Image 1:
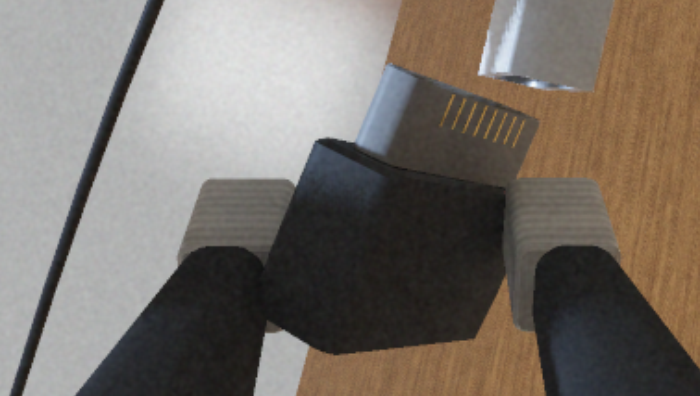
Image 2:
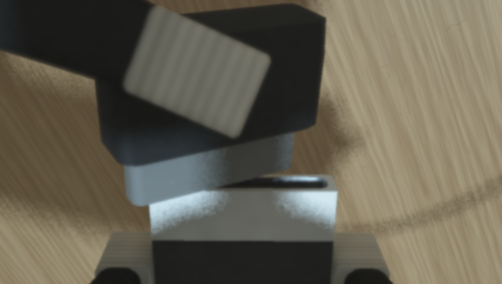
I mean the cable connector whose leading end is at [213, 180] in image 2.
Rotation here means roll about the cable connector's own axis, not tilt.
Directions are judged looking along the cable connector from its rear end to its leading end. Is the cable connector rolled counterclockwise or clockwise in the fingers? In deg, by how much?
31 degrees counterclockwise

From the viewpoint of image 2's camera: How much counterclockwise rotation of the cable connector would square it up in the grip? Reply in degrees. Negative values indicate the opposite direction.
-31

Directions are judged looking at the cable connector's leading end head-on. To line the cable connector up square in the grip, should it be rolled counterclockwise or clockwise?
counterclockwise
